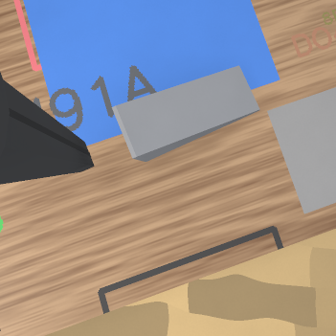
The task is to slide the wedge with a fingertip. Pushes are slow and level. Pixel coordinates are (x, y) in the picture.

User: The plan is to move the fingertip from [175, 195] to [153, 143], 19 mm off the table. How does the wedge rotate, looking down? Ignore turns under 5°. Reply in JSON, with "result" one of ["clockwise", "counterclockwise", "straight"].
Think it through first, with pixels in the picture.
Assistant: In the picture, it goes mostly up.
The center of mass is at [175, 117]. Projected to the push's height, it's at [172, 114].
The push's line passes left of the center of mass.
Pushing up, left of the center of mass, turns it clockwise.
Answer: {"result": "clockwise"}
